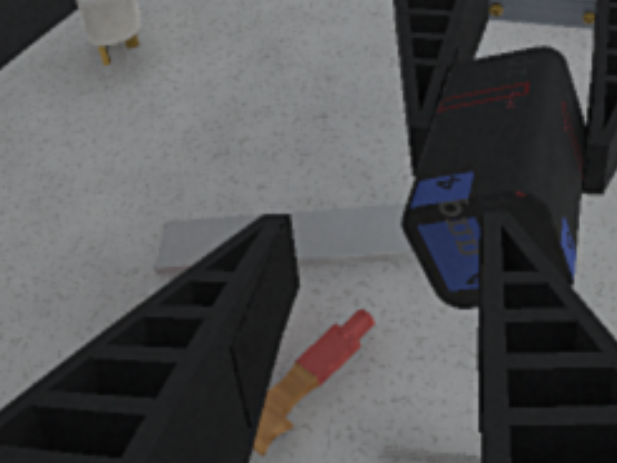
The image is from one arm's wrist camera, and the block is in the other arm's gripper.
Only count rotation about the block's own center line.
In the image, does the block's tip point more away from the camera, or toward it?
Toward
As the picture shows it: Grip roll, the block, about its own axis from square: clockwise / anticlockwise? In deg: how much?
Anticlockwise, 19 degrees
